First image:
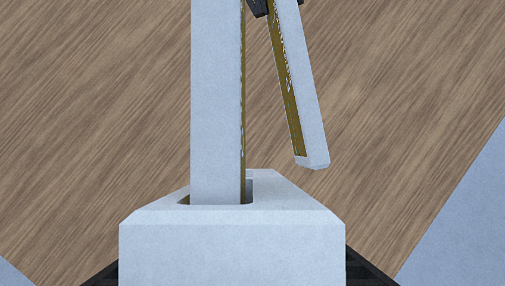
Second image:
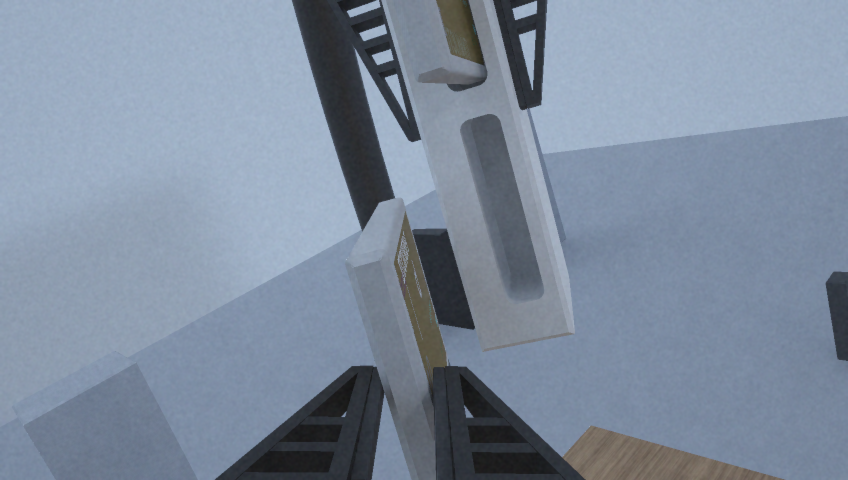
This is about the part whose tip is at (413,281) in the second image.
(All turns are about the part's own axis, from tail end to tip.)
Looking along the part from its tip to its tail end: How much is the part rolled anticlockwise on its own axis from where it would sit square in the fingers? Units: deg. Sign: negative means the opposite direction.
-16
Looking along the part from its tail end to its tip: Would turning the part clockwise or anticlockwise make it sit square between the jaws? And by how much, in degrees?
16 deg clockwise
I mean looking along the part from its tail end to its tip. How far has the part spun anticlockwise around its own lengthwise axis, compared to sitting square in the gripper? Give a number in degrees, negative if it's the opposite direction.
16
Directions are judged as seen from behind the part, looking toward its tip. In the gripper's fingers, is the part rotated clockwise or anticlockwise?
anticlockwise
